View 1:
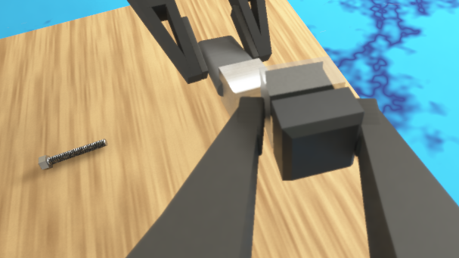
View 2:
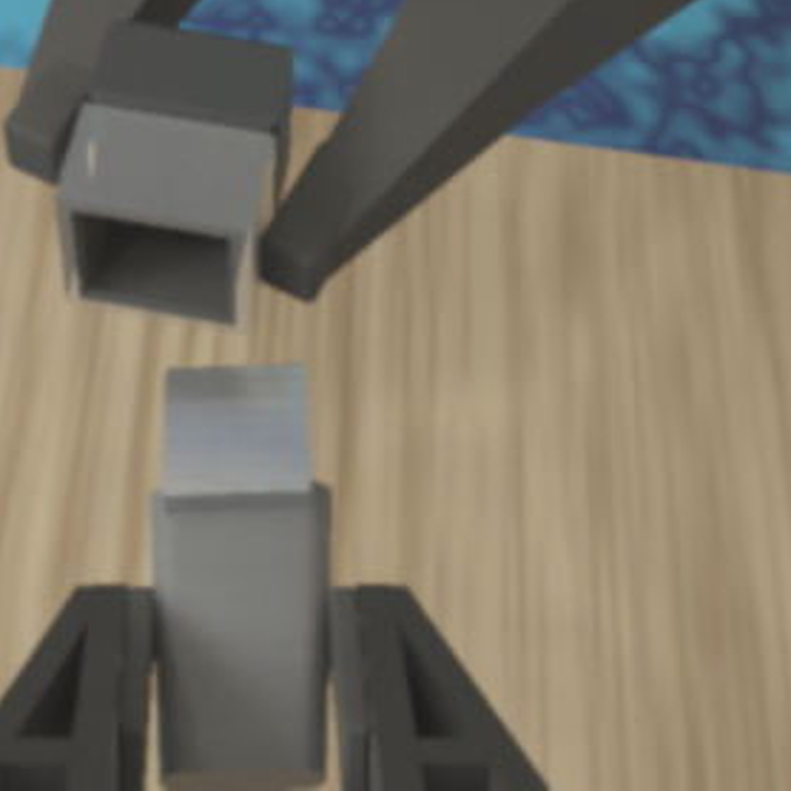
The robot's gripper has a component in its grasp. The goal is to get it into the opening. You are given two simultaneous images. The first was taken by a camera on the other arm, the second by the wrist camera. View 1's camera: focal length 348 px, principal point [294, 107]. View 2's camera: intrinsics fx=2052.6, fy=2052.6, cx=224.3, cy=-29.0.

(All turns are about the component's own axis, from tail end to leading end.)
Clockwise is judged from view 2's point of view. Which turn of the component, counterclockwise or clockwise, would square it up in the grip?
clockwise
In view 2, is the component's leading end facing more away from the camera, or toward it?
away
